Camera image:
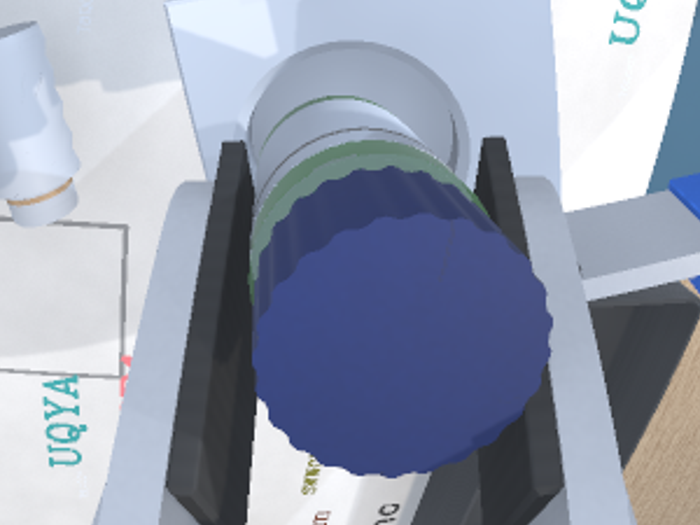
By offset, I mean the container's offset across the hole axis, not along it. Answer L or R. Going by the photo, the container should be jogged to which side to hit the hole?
R
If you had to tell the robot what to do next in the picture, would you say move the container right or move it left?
I'd say move it right.
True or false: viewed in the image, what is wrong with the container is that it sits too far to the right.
False
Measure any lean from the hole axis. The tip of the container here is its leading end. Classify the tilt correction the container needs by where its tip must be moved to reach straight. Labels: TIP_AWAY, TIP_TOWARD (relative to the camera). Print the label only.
TIP_TOWARD
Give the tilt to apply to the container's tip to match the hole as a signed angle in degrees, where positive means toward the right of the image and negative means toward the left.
+7°
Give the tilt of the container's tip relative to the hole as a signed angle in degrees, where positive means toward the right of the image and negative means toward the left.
-7°
